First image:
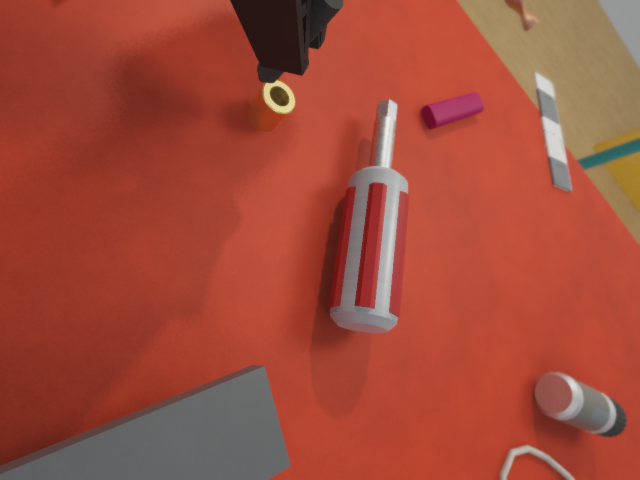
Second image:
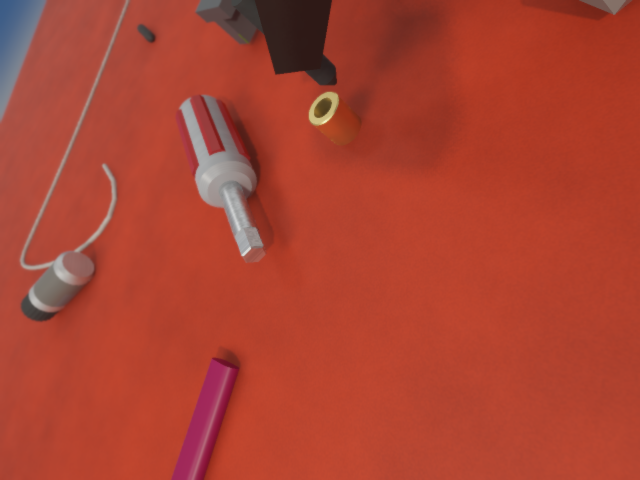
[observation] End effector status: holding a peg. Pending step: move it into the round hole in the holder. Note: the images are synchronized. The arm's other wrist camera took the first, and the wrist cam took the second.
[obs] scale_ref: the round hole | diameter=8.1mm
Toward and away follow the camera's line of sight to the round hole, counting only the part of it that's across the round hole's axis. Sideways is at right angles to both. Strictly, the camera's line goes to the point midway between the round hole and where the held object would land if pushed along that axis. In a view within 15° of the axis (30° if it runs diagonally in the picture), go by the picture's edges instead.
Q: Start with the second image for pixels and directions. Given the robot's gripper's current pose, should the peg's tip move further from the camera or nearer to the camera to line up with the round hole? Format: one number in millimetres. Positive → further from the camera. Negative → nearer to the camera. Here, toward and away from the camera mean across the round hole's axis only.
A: 0.3
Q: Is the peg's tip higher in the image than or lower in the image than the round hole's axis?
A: higher
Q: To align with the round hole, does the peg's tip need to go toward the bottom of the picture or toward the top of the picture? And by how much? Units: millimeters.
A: down, 8.9 mm
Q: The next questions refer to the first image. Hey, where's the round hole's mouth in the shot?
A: (279, 96)
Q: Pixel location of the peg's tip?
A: (261, 80)
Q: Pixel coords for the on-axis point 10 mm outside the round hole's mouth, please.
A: (293, 81)
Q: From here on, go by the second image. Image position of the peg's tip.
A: (335, 83)
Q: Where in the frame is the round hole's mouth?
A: (322, 107)
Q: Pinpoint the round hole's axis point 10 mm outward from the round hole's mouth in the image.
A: (304, 91)
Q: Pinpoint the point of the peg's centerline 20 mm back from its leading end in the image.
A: (295, 45)
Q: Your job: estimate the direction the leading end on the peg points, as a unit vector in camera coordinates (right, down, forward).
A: [0.63, 0.30, 0.71]
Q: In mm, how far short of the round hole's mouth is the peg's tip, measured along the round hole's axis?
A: 2.9 mm
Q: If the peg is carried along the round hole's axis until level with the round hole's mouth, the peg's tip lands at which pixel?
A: (340, 88)
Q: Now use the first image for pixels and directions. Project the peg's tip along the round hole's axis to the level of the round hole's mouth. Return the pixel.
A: (257, 84)
